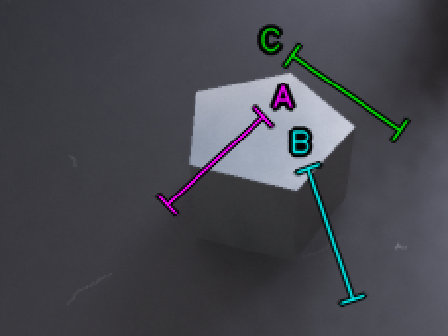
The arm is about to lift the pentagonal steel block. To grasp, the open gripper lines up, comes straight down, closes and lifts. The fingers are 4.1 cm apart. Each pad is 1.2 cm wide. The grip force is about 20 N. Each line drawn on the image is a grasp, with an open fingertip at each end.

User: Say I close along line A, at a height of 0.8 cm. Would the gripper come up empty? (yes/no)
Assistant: yes
